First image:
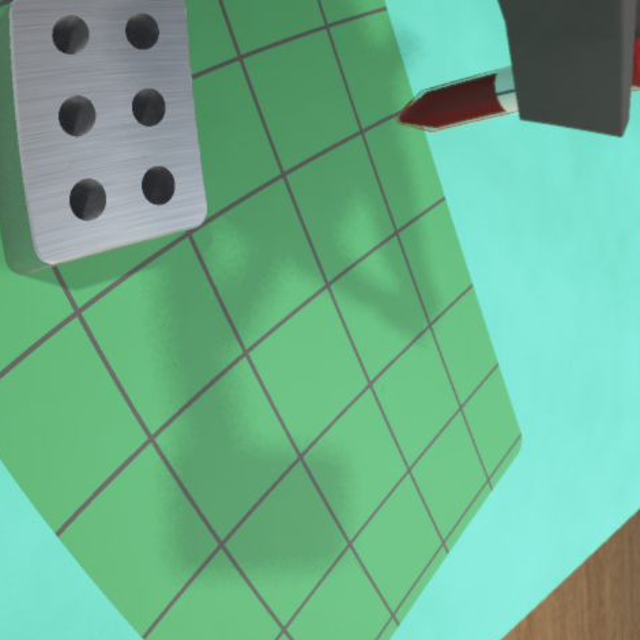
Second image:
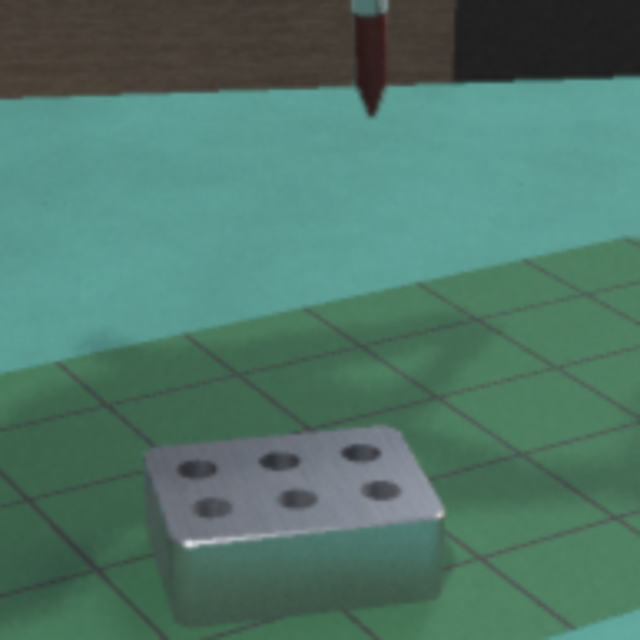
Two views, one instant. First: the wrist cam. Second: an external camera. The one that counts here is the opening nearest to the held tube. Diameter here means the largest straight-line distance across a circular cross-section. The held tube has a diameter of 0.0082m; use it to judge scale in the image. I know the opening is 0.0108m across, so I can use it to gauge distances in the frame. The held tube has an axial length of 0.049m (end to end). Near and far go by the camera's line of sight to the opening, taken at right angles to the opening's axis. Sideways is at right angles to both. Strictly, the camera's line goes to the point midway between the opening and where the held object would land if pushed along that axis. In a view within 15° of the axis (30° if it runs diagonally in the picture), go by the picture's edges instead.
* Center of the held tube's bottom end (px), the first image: x=399, y=119
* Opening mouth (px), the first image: x=158, y=185
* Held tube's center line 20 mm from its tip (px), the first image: x=488, y=95
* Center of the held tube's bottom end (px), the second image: x=372, y=118
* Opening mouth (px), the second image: x=360, y=453
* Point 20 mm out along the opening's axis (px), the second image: x=361, y=381
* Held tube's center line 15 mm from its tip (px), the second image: x=370, y=52
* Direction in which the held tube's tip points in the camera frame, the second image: [0.02, 0.78, 0.63]
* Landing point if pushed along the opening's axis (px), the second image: x=367, y=454
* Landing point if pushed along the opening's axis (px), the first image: x=155, y=191

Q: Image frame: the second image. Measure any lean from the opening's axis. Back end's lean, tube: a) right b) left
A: b

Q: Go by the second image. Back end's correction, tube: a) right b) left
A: a

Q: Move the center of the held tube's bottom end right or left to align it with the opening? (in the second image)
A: Left

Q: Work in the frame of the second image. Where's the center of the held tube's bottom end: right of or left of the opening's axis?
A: Right

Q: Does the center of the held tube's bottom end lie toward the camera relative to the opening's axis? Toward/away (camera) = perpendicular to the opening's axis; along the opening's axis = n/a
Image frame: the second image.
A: Yes

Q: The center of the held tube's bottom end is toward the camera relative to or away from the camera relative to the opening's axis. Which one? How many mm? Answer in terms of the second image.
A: 0.8 mm toward

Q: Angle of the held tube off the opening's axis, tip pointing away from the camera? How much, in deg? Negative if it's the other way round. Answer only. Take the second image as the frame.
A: 2

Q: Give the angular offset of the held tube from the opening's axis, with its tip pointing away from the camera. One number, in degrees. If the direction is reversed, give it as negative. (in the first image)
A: 1

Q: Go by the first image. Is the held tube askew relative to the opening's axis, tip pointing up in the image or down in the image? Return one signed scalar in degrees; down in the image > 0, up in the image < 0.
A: 3

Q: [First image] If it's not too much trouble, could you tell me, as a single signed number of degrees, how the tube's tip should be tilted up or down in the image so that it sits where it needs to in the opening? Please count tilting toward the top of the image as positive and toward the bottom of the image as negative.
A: +3°
